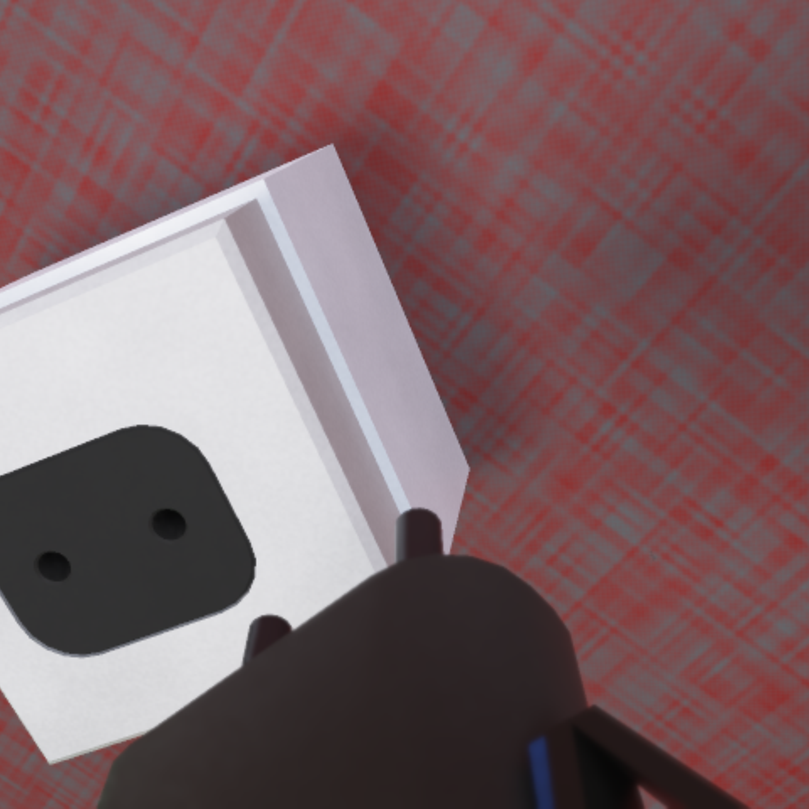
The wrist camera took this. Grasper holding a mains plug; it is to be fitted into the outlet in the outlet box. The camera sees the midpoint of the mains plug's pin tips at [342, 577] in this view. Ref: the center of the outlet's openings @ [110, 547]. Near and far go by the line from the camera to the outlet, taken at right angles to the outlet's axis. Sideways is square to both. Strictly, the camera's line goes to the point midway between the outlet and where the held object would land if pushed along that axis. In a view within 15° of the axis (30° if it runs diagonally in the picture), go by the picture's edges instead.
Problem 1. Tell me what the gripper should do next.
Tilt the mains plug's rear end 6° left and 6° closer to the camera, pivoting on its tip. Turn it 18° clockwise, as seen from its rear end. Shift the mains plug 25 mm left and 34 mm farther from the camera. Then slide it straight in.
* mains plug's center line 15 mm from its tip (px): [333, 692]
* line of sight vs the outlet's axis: 34°
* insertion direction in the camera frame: [0.05, -0.35, 0.94]
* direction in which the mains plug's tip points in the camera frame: [0.00, -0.47, 0.88]
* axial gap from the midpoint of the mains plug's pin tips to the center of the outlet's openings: 38 mm
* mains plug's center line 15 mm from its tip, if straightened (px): [322, 672]
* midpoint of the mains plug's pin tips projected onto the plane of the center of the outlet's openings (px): [373, 433]
